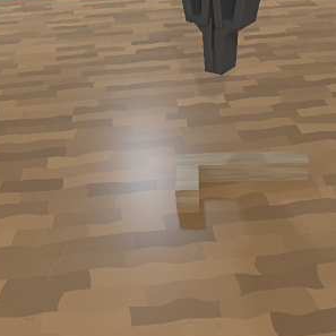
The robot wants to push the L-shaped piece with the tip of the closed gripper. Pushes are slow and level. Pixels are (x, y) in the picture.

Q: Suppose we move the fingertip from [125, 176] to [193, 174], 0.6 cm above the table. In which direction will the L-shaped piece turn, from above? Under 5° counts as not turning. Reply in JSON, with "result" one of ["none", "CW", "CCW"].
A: {"result": "none"}
